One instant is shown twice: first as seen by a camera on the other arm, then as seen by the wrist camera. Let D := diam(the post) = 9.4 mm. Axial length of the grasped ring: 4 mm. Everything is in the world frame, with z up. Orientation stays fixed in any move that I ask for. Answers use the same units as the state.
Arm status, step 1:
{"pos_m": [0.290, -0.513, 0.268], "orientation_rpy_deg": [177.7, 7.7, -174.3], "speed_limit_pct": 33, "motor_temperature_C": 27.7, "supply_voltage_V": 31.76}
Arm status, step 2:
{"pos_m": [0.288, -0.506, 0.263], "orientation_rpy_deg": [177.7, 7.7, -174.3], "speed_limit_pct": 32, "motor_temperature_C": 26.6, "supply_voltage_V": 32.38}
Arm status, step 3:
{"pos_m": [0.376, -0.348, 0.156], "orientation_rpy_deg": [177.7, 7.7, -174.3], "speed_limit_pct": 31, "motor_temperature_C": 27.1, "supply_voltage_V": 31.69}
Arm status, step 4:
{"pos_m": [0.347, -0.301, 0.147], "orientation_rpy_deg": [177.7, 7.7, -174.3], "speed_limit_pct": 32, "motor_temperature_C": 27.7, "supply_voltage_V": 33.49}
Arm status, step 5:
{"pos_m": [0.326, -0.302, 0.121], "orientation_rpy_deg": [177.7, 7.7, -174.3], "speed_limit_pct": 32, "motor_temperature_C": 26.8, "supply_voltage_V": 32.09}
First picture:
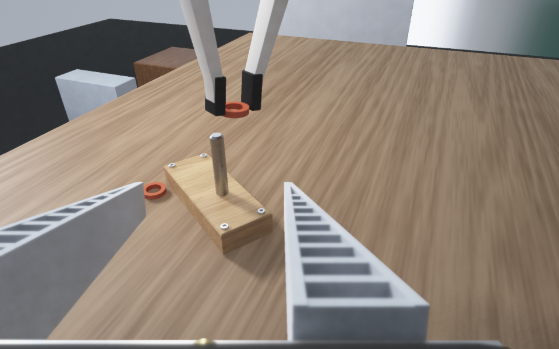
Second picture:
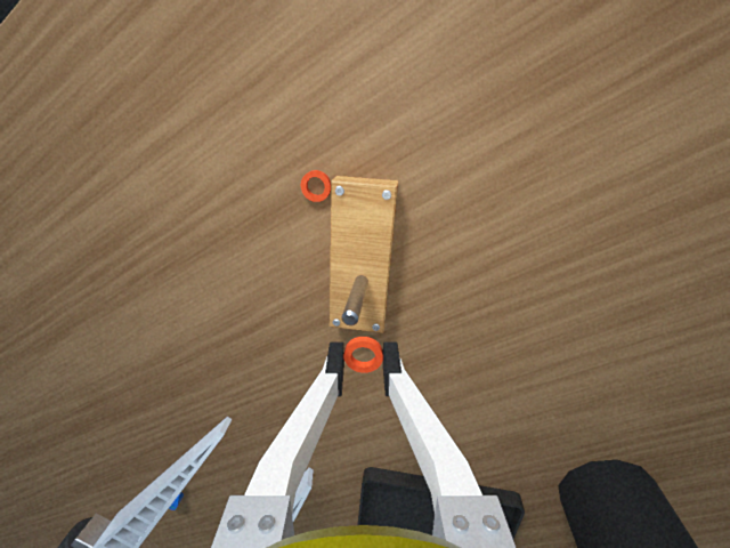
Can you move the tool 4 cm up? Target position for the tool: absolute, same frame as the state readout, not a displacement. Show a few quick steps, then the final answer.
Now at [0.326, -0.302, 0.121]
Move by [0.000, 0.000, 0.040]
x: 0.326 + 0.000 = 0.326
y: -0.302 + 0.000 = -0.302
z: 0.121 + 0.040 = 0.161
So: [0.326, -0.302, 0.161]
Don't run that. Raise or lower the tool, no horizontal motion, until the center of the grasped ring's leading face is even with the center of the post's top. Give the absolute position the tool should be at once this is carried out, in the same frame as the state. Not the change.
[0.326, -0.302, 0.105]
